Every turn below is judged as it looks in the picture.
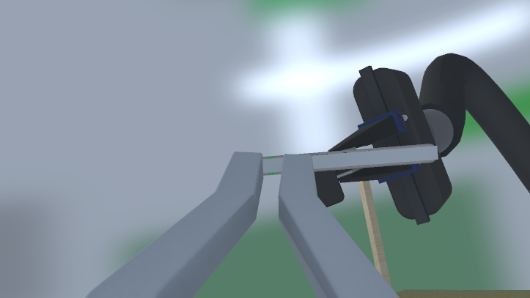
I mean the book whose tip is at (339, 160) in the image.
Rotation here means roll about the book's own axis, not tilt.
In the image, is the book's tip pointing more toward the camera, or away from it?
toward
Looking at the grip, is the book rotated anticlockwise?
no
